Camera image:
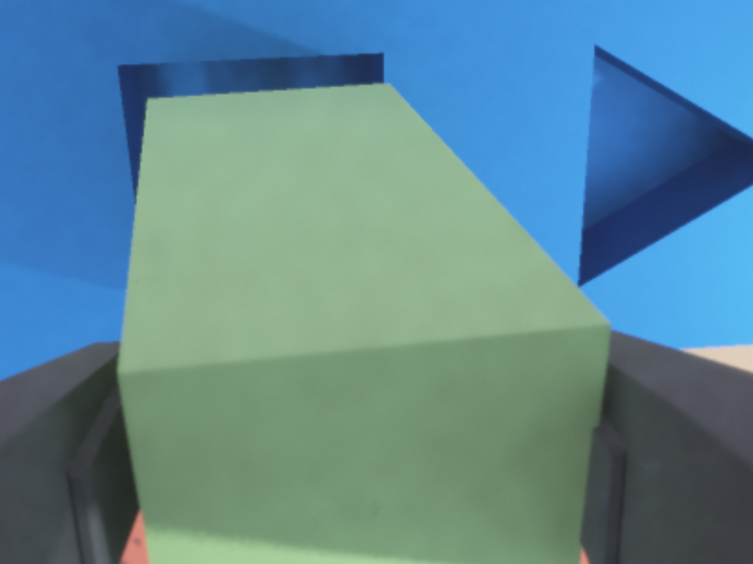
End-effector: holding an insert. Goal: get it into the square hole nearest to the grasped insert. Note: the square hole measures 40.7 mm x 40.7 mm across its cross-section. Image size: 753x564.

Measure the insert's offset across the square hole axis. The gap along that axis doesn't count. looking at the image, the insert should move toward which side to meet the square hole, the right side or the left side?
the left side
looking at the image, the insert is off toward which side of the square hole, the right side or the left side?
the right side
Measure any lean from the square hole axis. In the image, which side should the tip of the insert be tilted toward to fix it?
Right
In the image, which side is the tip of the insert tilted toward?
Left
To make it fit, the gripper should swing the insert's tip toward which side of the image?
Right
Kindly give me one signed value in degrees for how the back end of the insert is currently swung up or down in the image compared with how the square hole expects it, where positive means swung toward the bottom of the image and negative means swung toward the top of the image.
+5°
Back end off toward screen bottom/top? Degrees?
Toward screen bottom, 5°
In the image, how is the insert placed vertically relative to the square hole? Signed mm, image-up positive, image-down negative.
-1.2 mm
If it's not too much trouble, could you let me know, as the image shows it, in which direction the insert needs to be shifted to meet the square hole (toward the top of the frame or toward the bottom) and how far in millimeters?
Toward the top of the frame, 1.2 mm
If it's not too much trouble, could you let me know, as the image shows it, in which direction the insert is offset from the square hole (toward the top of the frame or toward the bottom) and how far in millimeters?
Toward the bottom of the frame, 1.2 mm
